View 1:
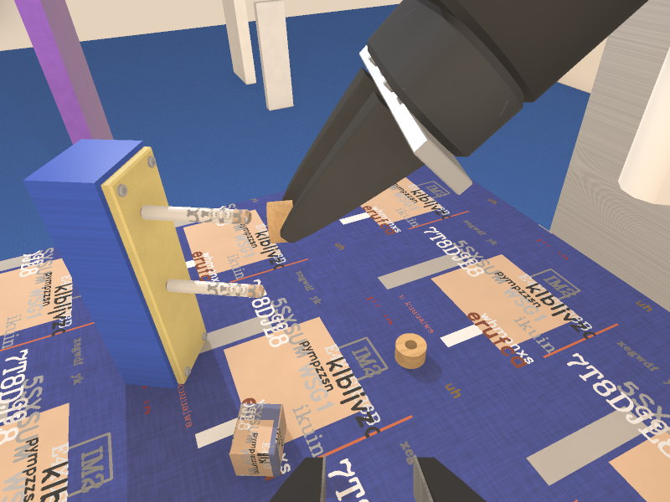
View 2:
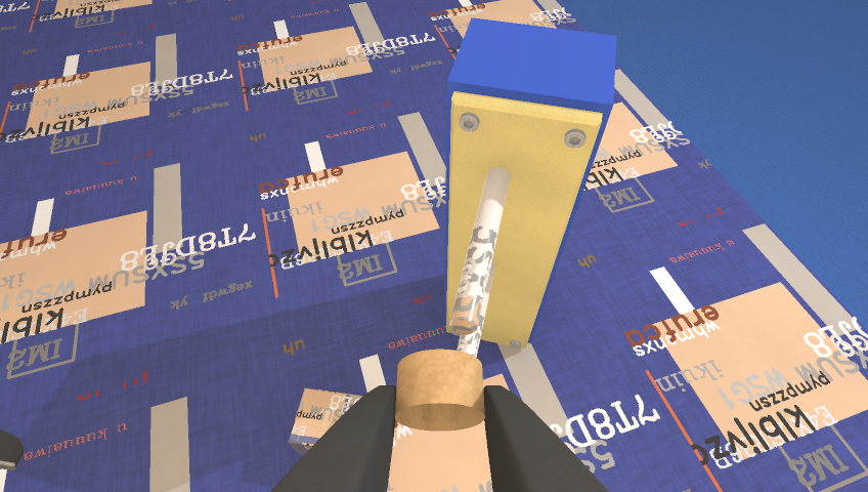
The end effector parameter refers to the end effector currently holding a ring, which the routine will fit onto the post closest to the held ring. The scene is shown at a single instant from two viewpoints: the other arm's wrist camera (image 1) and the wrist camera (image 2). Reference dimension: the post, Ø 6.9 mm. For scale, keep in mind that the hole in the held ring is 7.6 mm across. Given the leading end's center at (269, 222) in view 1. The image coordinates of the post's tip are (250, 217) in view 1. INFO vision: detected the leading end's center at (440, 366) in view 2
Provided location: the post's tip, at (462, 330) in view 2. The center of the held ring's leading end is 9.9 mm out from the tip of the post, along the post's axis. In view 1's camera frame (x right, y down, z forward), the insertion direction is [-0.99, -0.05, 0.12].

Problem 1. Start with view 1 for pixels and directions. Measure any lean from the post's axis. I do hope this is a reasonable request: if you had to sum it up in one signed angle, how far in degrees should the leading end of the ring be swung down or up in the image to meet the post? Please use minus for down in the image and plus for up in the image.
+7.5°

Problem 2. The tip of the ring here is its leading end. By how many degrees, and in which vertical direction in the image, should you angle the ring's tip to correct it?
7.5° up

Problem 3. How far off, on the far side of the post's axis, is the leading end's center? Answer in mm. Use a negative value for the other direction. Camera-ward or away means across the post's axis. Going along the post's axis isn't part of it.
-2

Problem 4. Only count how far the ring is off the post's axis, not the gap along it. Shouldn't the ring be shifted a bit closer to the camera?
No

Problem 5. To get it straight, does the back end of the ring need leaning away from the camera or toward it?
Toward the camera
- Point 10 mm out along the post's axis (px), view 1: (270, 218)
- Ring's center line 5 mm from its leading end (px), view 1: (279, 222)
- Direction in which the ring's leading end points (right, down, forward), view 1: [-0.99, 0.09, -0.06]
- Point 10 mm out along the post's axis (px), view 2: (453, 368)
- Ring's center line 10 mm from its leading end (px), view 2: (440, 410)
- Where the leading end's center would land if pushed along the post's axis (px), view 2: (449, 328)
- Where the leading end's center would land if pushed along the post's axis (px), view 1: (248, 221)
